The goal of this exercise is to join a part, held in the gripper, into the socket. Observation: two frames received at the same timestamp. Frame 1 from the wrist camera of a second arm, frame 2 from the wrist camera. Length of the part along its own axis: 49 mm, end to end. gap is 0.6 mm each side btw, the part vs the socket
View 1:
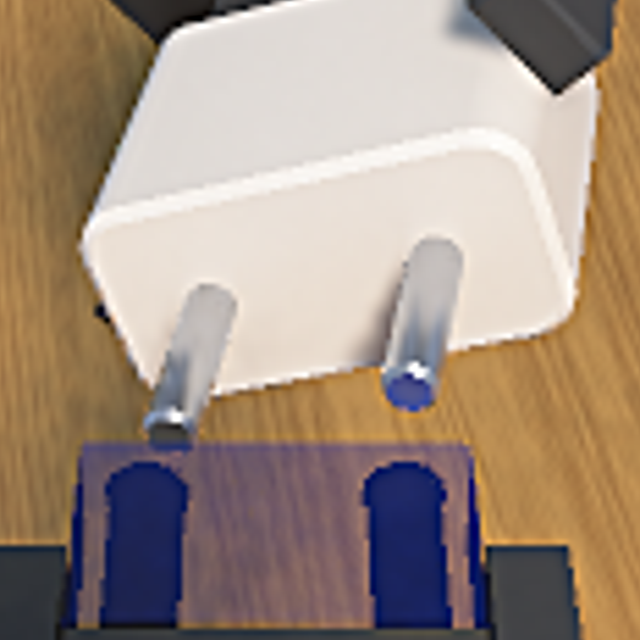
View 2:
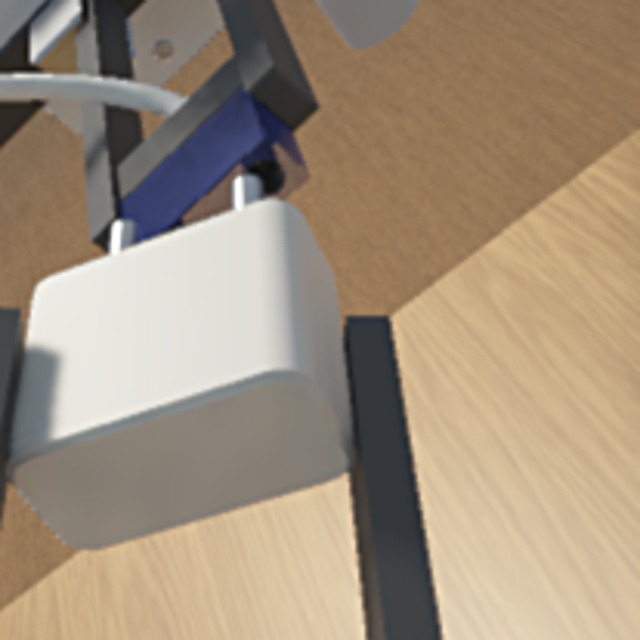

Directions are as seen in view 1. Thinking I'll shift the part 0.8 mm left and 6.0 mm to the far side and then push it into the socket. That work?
Not yet. Tilt the part's rear end 10° left, pivoting on its tip. Twist it 20° counterclockwise, as seen from its rear end. Then make that move, and slide it straight in.
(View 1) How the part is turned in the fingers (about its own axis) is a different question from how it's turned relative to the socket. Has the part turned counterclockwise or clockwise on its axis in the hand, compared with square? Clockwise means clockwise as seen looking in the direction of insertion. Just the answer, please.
counterclockwise
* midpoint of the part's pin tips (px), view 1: (286, 415)
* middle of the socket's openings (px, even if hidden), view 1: (275, 494)
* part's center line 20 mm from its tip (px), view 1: (327, 260)
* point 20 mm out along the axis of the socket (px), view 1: (275, 332)
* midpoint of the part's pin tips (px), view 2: (186, 208)
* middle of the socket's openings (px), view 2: (218, 221)
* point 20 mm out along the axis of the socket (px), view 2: (236, 298)
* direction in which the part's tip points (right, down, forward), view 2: [0.00, -0.64, 0.77]
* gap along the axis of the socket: 1.9 mm
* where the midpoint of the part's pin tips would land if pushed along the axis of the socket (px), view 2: (184, 201)
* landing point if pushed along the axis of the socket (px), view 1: (286, 431)
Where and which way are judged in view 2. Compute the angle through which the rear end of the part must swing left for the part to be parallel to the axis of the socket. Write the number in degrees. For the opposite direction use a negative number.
-8
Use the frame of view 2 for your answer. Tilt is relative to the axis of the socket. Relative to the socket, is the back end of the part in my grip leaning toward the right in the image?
No
